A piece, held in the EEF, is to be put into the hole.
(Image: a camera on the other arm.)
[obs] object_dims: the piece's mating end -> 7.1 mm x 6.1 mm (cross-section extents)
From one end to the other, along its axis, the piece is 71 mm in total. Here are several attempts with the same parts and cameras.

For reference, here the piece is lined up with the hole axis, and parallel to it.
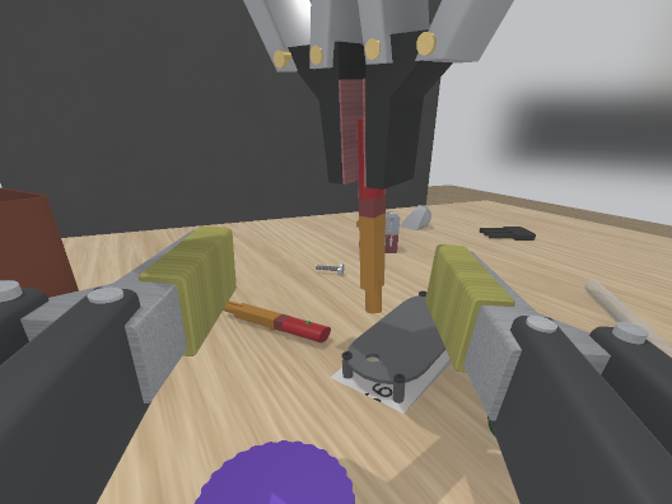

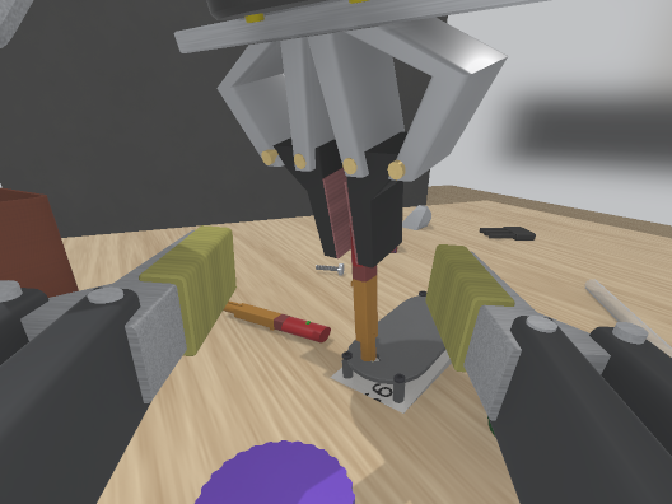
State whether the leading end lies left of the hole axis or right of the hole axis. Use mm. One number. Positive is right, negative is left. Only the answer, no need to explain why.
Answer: -2.3
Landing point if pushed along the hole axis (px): [367, 358]
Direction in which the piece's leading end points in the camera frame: [0.05, 0.85, 0.53]

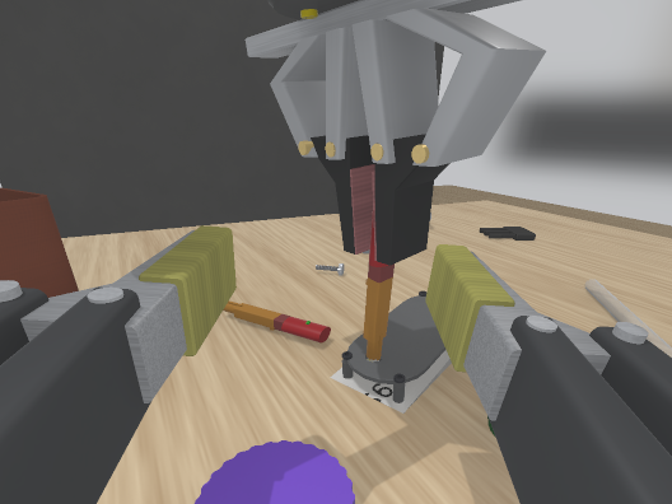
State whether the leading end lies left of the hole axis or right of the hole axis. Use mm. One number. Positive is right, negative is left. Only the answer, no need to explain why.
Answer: 0.0
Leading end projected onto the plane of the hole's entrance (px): [372, 356]
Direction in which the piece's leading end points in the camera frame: [-0.04, 0.82, 0.57]

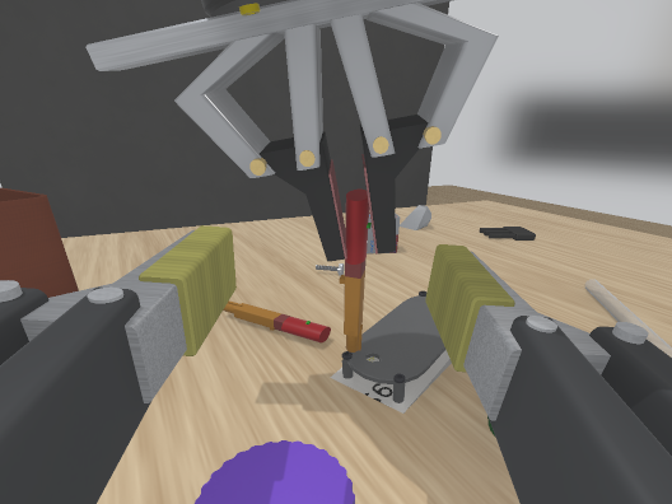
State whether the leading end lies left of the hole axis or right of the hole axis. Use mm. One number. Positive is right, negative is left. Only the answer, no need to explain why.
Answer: -9.2
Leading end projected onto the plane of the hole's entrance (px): [352, 352]
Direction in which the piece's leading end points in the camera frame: [-0.03, 0.79, 0.61]

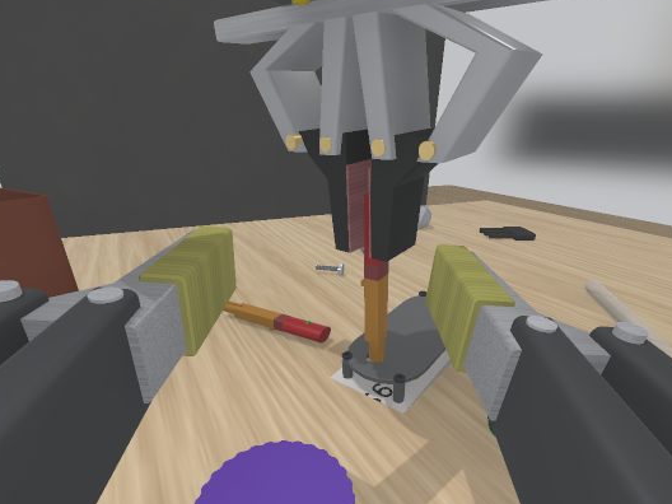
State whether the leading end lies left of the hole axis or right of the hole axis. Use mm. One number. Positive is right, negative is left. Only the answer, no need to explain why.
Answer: 1.5
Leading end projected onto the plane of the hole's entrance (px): [376, 361]
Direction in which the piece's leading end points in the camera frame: [0.03, 0.85, 0.53]

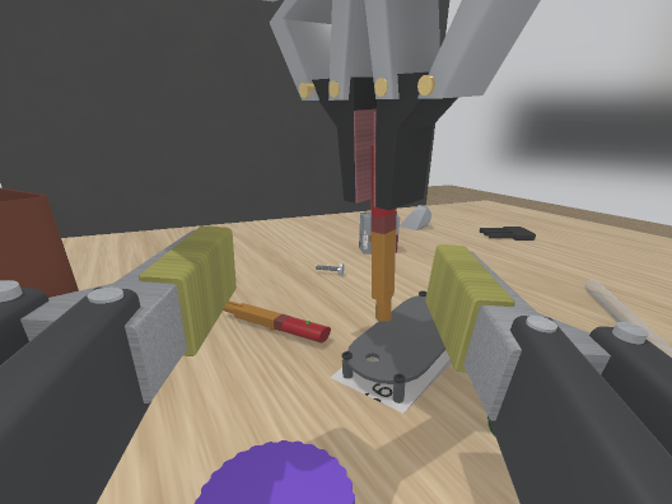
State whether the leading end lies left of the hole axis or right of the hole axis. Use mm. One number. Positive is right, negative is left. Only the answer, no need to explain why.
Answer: 4.3
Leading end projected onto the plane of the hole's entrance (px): [382, 347]
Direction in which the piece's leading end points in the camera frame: [0.03, 0.85, 0.53]

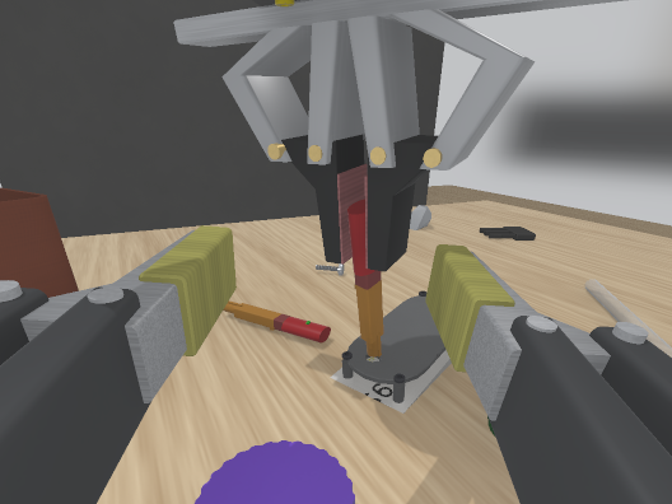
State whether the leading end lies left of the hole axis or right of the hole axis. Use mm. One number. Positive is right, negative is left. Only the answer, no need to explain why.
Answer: 0.4
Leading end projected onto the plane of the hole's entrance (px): [373, 355]
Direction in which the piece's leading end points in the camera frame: [0.09, 0.73, 0.68]
